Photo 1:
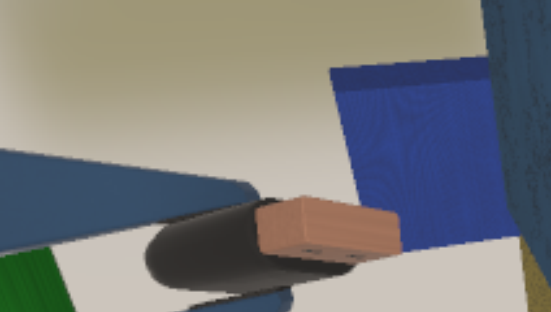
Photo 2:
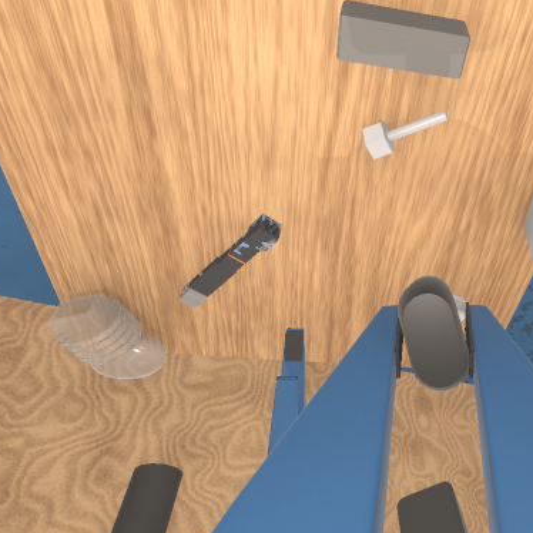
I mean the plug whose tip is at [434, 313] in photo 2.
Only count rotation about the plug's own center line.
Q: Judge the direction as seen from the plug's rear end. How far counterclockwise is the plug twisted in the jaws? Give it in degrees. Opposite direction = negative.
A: 15
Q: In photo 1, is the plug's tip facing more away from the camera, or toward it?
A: toward
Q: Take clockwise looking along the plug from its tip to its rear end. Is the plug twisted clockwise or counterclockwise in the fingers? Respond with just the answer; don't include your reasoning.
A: clockwise
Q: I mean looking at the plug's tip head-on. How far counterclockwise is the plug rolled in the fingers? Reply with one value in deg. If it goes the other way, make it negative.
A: -15
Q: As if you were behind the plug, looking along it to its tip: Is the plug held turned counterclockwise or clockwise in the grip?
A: counterclockwise
